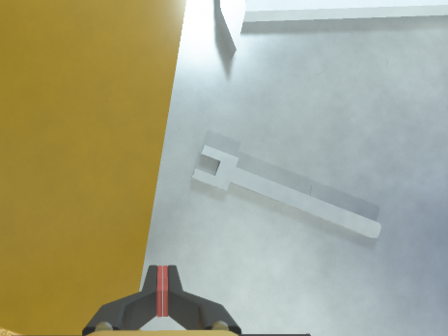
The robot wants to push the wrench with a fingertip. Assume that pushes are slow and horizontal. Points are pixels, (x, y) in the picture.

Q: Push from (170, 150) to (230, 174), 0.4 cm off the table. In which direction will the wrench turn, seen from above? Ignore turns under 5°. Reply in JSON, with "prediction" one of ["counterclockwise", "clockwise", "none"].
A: {"prediction": "none"}
